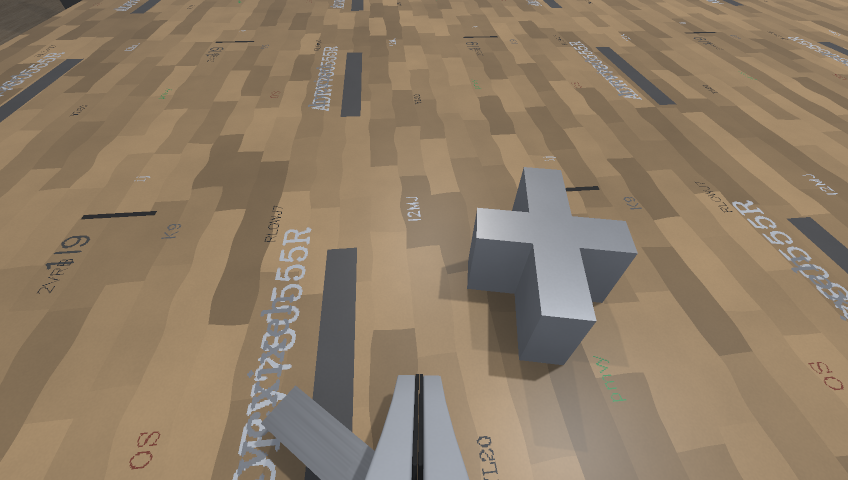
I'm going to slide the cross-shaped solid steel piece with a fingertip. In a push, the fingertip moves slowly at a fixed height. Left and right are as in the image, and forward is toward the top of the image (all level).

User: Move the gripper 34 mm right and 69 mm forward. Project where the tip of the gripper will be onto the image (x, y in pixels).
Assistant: [490, 238]

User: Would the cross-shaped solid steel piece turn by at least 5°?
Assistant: Yes

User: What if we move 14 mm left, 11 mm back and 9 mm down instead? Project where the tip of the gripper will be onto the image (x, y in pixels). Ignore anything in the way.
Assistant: [377, 423]

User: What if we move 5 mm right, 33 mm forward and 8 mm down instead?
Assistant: [432, 311]
